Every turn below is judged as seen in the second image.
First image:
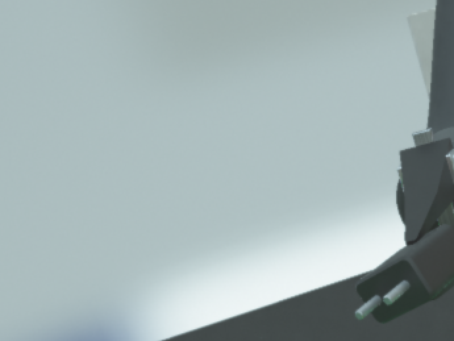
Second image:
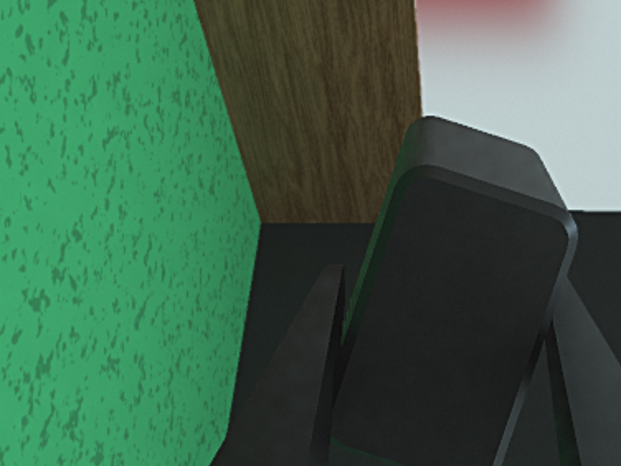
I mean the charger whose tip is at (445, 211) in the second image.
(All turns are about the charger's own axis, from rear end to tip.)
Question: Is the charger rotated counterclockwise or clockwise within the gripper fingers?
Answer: Clockwise

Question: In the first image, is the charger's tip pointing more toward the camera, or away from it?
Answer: Toward

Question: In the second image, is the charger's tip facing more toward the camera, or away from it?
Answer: Away

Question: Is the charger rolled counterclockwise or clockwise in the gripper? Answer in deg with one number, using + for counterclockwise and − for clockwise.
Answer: -18.7
